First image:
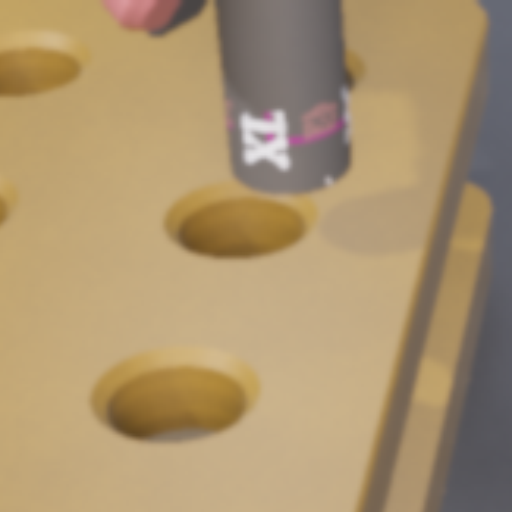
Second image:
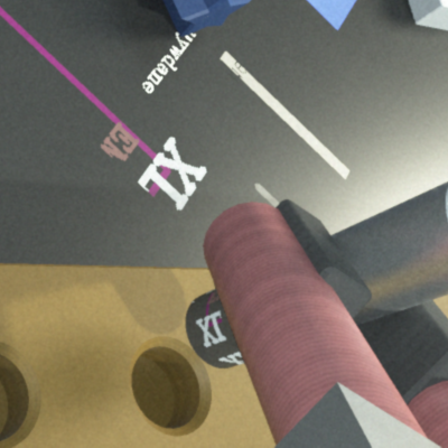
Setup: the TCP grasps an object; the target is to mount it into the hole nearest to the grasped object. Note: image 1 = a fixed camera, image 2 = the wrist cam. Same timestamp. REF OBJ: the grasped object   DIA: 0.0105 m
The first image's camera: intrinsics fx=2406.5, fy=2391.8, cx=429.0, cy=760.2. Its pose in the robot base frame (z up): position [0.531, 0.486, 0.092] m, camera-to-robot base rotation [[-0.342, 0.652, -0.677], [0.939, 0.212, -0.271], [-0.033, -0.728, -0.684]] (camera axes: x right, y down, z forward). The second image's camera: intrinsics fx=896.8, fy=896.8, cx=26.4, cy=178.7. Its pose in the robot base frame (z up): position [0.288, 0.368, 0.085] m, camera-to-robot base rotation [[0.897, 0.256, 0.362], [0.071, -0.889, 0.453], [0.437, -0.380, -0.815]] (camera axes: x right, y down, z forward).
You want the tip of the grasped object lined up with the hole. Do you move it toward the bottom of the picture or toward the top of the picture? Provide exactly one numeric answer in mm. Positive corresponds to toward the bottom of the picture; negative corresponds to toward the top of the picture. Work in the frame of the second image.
4.8
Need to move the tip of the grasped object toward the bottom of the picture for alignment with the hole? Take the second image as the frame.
Yes
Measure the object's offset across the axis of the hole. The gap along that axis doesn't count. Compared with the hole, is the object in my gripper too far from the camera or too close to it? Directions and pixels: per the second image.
It's too far from the camera.
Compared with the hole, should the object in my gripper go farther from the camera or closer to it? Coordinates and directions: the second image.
It should go closer to the camera.
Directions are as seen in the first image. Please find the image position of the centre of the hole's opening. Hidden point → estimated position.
(240, 218)
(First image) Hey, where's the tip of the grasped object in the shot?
(291, 167)
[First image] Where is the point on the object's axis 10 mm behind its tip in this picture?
(282, 60)
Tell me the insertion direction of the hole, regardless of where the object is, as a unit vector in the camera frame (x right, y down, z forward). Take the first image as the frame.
[0.03, 0.73, 0.68]
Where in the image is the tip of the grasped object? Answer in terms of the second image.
(215, 331)
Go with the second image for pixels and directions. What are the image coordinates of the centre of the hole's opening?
(170, 385)
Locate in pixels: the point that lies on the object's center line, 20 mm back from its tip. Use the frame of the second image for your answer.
(316, 290)
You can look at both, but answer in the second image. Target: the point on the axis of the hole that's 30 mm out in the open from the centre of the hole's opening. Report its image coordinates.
(321, 334)
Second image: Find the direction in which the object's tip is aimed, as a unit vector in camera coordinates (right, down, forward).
[-0.44, 0.38, 0.82]
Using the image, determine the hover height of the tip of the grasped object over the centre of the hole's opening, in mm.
7.4
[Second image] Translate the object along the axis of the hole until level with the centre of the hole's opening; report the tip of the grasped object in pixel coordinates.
(184, 343)
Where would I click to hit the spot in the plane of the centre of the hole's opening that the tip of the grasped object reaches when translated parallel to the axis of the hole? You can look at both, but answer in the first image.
(297, 242)
